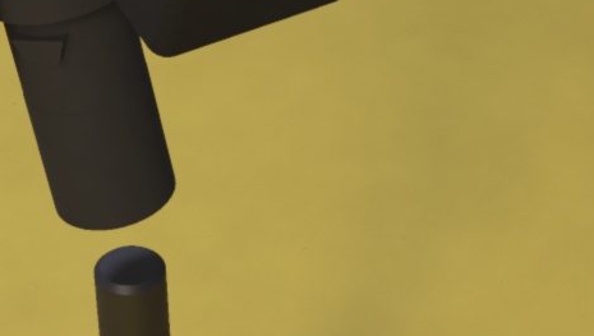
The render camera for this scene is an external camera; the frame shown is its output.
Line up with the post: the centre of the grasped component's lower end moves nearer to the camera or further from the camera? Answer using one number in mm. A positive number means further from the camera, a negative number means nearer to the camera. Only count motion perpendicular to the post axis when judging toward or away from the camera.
5.3
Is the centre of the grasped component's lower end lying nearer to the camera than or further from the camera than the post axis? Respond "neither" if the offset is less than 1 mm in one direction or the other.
nearer
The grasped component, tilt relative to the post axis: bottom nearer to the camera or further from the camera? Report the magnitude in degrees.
6.7 degrees nearer
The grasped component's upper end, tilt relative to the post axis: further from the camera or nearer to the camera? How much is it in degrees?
6.7 degrees further
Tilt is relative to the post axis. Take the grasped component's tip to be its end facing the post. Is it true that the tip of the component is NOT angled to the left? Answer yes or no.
yes
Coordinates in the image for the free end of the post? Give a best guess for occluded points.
(129, 265)
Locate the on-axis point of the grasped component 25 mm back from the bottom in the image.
(93, 108)
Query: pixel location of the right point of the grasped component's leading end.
(176, 182)
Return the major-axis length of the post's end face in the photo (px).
60
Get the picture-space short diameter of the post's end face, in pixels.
40
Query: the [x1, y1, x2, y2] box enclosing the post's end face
[99, 245, 159, 285]
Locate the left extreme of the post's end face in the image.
(99, 267)
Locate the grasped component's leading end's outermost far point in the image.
(114, 160)
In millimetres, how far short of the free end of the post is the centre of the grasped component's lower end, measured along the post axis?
28.4 mm
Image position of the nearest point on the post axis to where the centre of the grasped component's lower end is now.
(123, 179)
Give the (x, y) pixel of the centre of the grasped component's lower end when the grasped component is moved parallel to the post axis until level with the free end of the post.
(122, 280)
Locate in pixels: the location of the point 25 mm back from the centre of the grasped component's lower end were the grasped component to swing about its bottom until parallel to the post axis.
(109, 113)
